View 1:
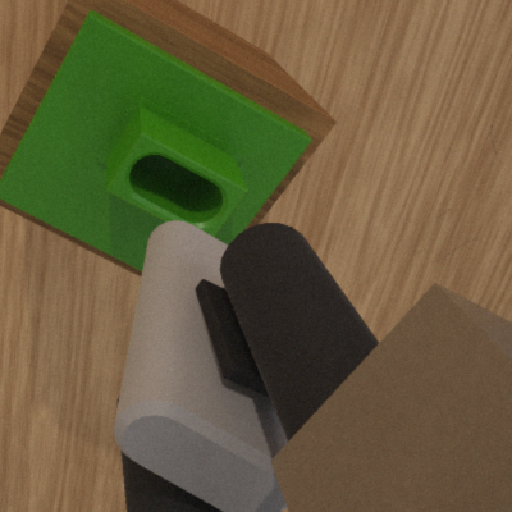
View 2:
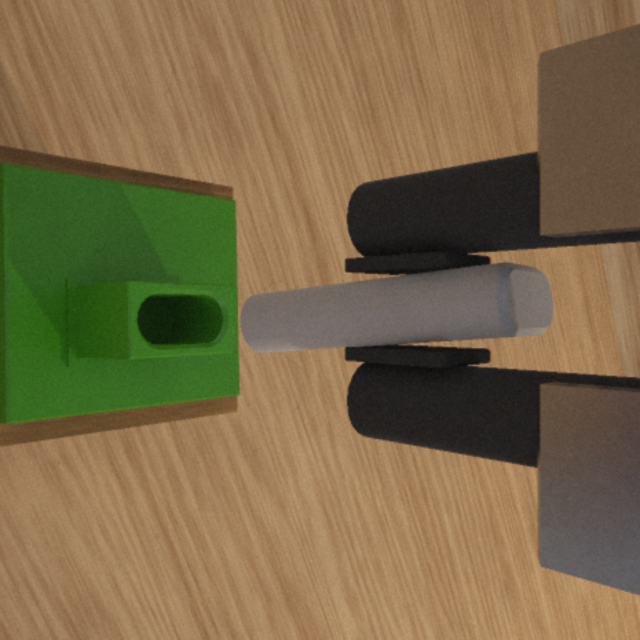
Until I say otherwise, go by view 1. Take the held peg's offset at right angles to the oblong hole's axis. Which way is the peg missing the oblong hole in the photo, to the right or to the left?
It's missing it to the right.

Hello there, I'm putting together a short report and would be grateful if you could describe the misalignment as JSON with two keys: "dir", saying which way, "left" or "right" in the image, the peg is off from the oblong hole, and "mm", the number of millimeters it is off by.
{"dir": "right", "mm": 2.9}

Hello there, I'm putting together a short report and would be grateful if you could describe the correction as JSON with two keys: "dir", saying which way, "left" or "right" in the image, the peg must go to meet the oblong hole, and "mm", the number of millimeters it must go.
{"dir": "left", "mm": 2.9}

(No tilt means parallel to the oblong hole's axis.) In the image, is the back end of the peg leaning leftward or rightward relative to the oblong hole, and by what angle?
Leftward, 7°

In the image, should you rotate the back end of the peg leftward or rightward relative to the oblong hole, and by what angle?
Rightward, 7°

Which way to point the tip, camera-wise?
Toward the camera.
